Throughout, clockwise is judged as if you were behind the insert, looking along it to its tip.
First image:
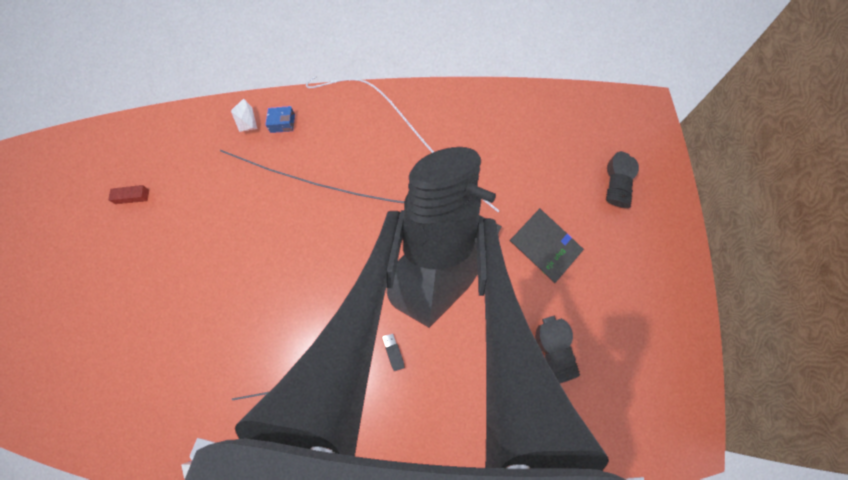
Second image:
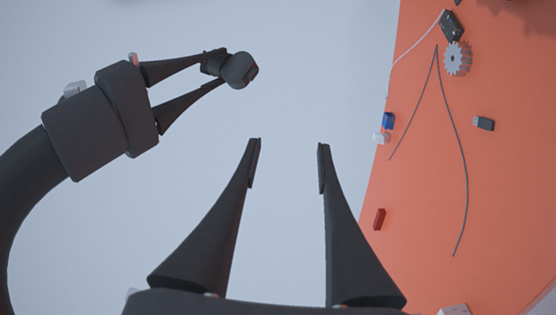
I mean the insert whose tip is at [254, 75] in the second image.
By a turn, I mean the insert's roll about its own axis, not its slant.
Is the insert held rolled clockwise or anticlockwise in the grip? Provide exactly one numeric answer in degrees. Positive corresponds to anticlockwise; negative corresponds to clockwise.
-31.5
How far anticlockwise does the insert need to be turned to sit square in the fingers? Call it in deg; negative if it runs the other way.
31.5
